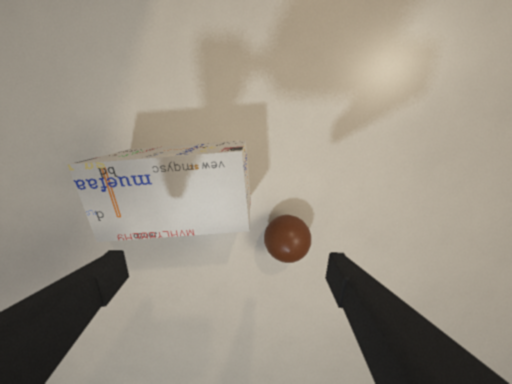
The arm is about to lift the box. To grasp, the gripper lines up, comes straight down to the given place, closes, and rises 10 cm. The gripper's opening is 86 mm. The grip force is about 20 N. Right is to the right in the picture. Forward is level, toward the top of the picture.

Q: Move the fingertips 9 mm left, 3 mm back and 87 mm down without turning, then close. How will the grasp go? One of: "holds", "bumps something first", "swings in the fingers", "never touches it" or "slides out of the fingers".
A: bumps something first

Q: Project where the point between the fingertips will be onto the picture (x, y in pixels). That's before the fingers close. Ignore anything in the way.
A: (229, 198)

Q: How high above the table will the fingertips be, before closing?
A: 24 mm
